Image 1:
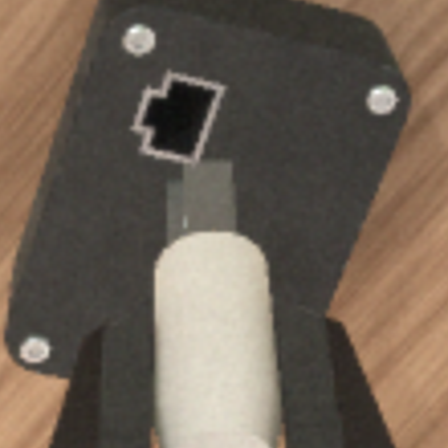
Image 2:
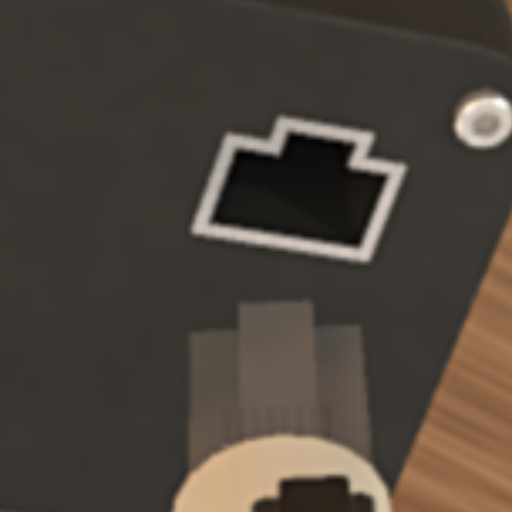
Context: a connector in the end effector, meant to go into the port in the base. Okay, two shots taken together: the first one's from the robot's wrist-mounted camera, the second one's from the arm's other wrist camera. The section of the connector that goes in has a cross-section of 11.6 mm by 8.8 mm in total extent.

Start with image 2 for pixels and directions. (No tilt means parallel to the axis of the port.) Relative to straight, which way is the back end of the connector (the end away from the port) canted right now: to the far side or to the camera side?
Camera side
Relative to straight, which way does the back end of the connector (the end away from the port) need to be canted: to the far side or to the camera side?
Far side
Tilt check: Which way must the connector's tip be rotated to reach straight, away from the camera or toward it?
The tip must be rotated 3° toward the camera.
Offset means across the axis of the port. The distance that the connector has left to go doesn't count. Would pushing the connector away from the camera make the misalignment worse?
Yes
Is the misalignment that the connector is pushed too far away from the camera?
Yes
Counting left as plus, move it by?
-3.8 mm
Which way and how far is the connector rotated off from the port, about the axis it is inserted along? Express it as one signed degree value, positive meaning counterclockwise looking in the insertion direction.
+18°
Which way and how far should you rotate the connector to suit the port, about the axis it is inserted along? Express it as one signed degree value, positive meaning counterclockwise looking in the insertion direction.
-18°
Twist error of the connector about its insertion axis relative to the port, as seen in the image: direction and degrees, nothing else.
counterclockwise 18°
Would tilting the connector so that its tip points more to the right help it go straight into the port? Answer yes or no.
no
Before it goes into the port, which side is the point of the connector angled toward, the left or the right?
It's angled toward the right.
